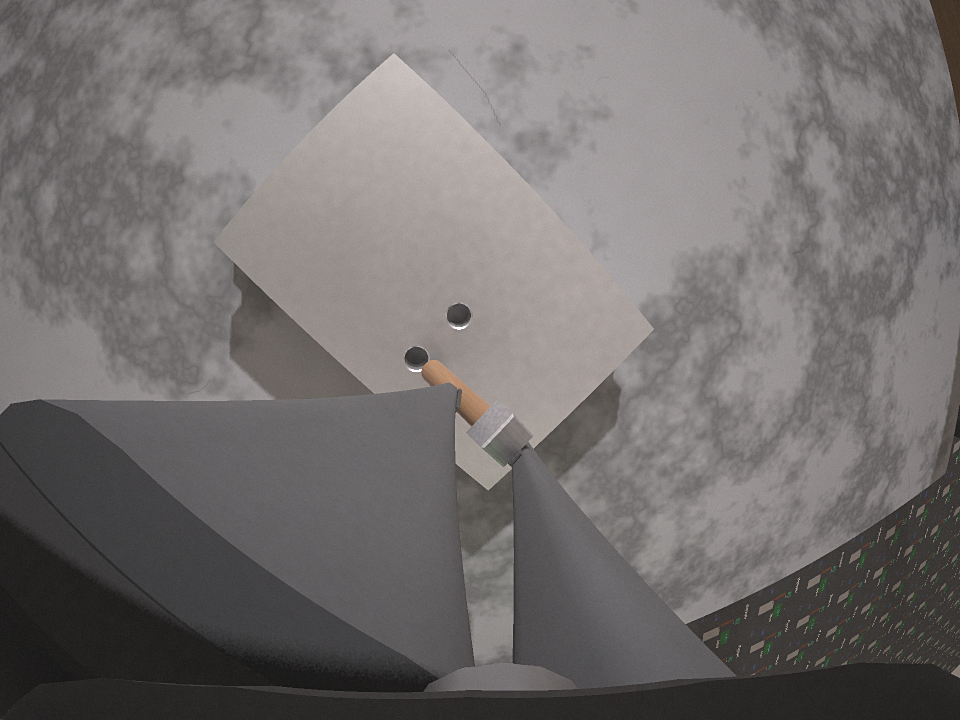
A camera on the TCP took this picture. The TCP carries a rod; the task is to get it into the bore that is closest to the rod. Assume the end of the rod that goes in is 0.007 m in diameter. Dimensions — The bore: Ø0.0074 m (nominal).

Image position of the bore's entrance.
[416, 358]
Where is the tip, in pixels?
[432, 370]
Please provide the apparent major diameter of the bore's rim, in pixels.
24 px
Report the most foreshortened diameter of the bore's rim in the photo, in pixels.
23 px
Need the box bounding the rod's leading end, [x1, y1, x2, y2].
[421, 359, 442, 381]
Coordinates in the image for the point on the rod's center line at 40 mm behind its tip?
[505, 438]
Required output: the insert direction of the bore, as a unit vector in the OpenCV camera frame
[-0.14, -0.25, 0.96]
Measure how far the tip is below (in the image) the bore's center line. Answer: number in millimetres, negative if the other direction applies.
+1.8
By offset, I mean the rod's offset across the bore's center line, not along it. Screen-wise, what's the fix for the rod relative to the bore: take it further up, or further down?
Take it further up on the screen.
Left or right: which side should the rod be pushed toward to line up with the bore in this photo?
left
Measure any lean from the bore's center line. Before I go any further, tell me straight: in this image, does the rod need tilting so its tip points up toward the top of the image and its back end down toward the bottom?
No
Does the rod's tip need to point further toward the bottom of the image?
Yes
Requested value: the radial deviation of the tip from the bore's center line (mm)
4.9 mm
